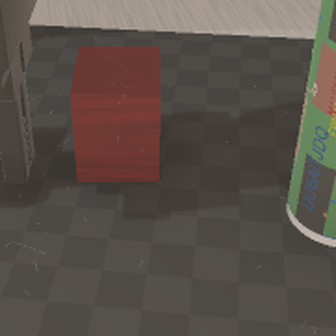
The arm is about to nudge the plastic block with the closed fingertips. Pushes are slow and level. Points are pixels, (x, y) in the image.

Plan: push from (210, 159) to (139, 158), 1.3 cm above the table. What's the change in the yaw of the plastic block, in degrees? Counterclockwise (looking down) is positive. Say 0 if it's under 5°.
-15
